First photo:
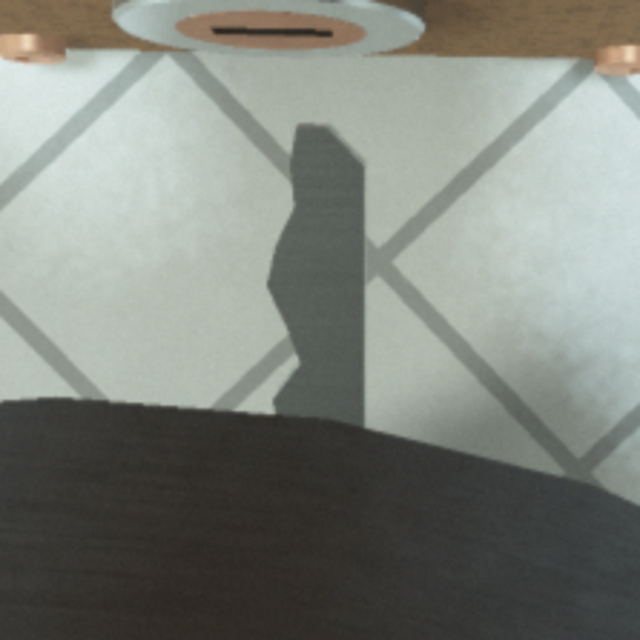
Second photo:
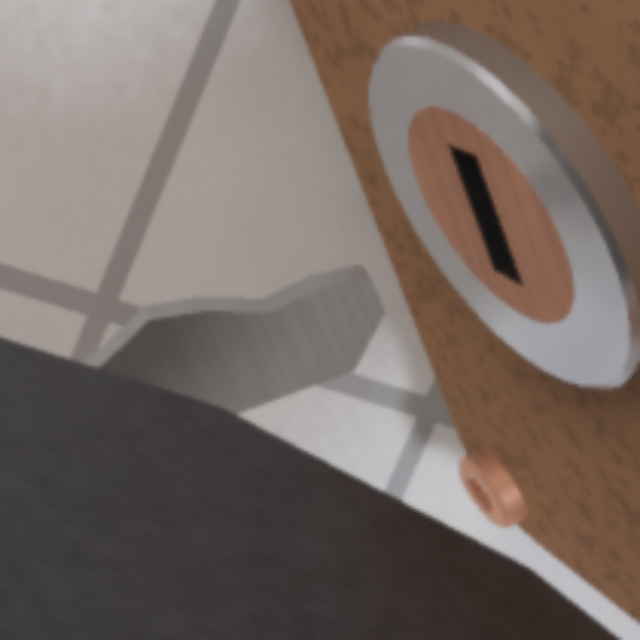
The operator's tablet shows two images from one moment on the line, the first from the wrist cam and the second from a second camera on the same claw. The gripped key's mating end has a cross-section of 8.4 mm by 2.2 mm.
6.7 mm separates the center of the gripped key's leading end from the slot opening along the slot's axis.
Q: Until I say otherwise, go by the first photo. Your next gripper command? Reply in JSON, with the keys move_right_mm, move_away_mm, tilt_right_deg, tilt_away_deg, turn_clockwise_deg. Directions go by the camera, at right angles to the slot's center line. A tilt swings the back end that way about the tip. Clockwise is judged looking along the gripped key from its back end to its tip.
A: {"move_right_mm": -3.2, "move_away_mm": -3.3, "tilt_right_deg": -1, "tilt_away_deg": -14, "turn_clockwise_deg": 3}
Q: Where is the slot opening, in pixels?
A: (272, 31)
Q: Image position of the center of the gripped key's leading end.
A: (313, 125)
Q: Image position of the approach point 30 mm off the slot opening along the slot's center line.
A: (272, 420)
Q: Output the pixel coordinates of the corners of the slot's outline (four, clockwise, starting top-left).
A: (208, 26), (331, 28), (333, 36), (214, 34)
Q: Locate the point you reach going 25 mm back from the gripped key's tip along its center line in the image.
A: (317, 410)
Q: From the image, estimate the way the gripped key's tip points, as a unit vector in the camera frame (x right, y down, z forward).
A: [0.02, -0.95, -0.32]
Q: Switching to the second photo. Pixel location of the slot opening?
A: (486, 214)
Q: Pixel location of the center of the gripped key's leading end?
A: (373, 288)
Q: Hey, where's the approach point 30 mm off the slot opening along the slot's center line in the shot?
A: (39, 455)
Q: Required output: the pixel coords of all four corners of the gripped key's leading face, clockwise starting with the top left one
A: (361, 264), (371, 277), (385, 312), (375, 298)
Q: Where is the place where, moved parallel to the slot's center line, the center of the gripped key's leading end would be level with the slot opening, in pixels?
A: (466, 238)
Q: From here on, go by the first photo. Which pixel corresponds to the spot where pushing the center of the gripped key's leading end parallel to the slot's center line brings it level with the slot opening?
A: (313, 41)
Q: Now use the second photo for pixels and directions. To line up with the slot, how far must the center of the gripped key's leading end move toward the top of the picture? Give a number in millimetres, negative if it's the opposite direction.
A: 0.6
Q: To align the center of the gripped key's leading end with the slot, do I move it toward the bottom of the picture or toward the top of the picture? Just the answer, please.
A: Up
